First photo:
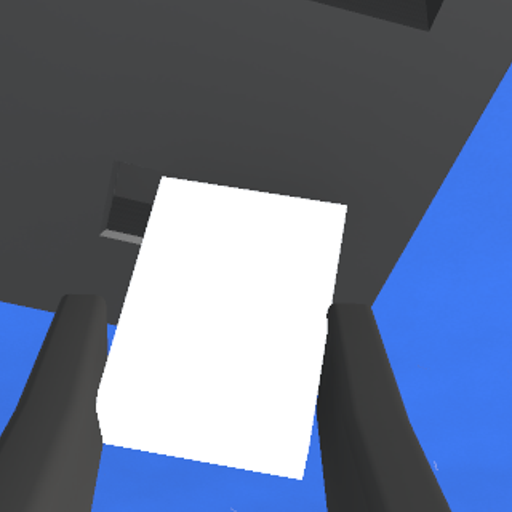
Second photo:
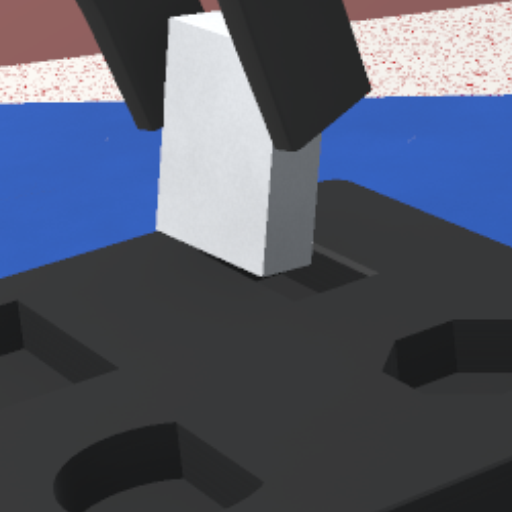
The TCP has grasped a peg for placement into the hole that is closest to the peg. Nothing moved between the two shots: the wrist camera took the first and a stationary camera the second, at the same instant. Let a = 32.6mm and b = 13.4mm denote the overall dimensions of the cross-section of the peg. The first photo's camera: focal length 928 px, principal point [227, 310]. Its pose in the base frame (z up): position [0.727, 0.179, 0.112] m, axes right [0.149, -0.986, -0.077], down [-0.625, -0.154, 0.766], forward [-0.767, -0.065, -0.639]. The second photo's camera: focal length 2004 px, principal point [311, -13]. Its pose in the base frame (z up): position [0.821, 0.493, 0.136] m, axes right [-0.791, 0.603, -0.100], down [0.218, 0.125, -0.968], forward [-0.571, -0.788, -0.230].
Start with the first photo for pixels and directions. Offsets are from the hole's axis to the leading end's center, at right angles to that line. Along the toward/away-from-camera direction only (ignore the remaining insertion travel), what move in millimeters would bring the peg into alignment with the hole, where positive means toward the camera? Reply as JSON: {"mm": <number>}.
{"mm": -7.2}
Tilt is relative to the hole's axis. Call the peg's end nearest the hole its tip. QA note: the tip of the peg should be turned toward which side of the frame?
Left
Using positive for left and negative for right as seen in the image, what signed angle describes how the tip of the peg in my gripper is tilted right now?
-6°
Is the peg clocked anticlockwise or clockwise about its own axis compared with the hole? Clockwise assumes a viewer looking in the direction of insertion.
anticlockwise
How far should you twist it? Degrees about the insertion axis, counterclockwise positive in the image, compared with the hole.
-12
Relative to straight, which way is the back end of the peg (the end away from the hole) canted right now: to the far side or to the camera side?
Far side
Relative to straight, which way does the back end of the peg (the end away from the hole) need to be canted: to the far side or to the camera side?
Camera side
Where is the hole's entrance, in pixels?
[209, 222]
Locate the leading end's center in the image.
[252, 214]
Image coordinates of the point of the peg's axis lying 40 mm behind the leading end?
[207, 413]
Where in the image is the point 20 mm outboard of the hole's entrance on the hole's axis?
[198, 303]
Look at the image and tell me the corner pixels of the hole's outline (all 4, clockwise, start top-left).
[118, 165], [318, 211], [290, 274], [105, 233]
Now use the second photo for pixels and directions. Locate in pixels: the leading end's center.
[232, 246]
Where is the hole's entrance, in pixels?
[285, 261]
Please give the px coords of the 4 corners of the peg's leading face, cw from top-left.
[155, 229], [204, 218], [311, 264], [262, 277]
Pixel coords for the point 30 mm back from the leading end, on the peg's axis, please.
[242, 105]
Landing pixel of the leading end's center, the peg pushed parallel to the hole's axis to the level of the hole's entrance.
[234, 264]
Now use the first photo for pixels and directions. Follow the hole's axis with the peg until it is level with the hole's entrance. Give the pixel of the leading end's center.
[253, 199]
